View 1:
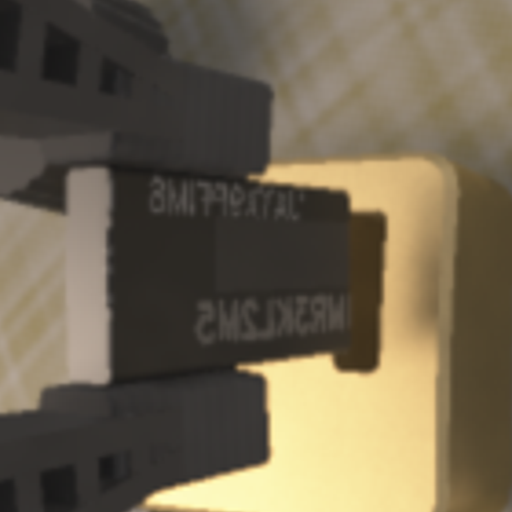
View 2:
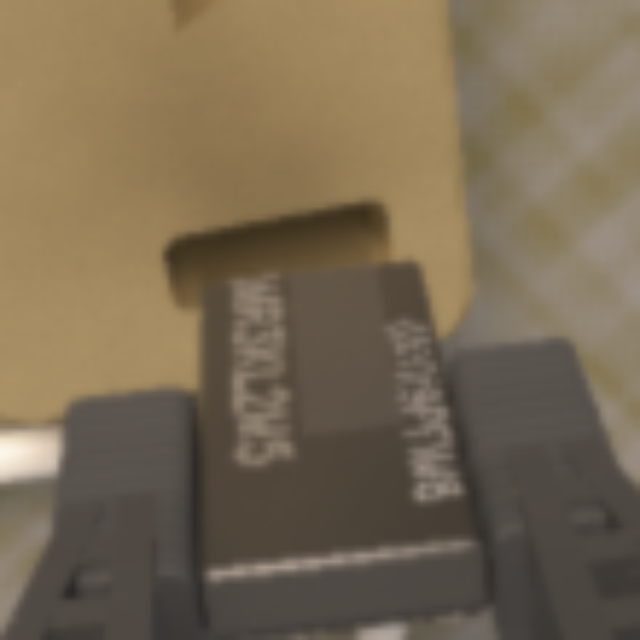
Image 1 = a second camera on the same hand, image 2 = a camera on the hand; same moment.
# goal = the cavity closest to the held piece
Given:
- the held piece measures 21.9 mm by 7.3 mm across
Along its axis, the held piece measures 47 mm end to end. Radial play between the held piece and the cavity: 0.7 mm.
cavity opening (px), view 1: [358, 291]
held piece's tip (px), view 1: [329, 271]
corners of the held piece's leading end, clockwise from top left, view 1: [310, 190], [352, 188], [352, 353], [310, 351]
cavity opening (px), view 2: [279, 255]
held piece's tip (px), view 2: [313, 302]
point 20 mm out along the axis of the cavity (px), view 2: [314, 349]
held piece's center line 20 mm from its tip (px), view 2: [325, 408]
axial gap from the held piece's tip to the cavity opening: 9.5 mm
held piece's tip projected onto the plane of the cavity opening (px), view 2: [297, 260]
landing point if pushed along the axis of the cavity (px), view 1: [364, 279]
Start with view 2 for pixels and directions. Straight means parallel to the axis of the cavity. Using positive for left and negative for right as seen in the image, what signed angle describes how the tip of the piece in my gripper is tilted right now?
-7°
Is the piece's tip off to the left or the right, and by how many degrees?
The right, 7°
